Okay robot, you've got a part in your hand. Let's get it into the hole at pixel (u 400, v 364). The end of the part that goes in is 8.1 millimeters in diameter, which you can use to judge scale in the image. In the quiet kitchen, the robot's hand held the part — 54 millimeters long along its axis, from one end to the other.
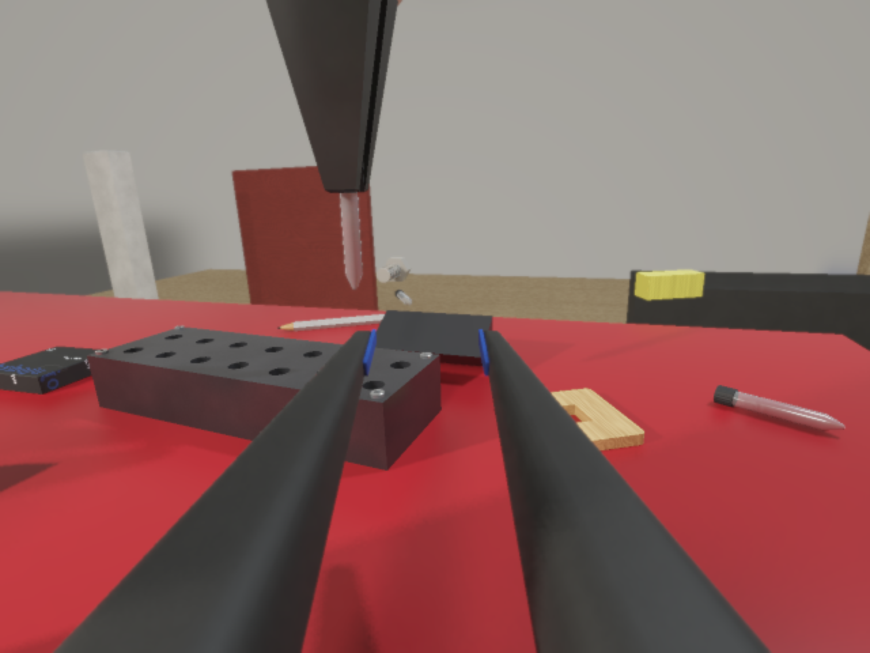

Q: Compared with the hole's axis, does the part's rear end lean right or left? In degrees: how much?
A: right, 1°

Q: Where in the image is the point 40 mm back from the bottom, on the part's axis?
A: (349, 204)

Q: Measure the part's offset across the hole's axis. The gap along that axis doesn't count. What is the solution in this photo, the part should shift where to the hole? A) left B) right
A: B

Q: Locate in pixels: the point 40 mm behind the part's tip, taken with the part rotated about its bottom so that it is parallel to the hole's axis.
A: (348, 204)

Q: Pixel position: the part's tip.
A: (355, 288)

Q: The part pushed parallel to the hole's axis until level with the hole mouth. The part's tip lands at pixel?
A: (361, 365)

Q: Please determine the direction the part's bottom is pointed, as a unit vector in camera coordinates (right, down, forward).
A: [0.02, 0.96, 0.27]

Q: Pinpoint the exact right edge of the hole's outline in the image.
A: (410, 364)

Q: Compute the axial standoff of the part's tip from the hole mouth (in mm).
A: 39.8 mm

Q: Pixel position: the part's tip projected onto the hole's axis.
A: (396, 287)

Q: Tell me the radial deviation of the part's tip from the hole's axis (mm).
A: 20.3 mm
